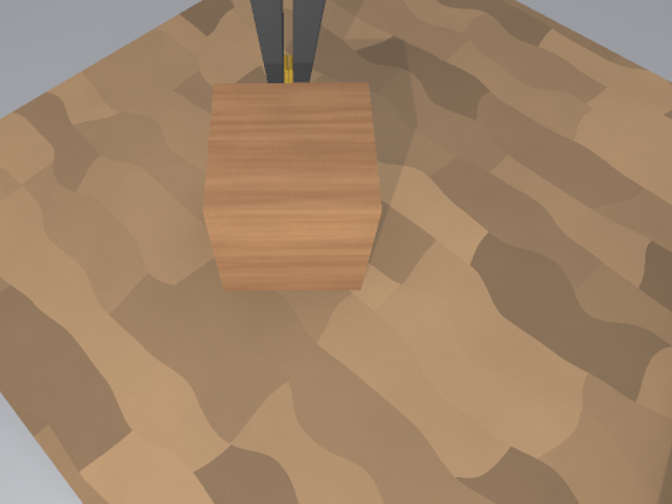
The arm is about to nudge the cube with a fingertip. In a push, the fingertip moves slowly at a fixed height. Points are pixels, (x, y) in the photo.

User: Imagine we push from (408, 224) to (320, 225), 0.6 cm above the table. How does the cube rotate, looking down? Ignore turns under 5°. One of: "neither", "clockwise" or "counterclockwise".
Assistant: neither
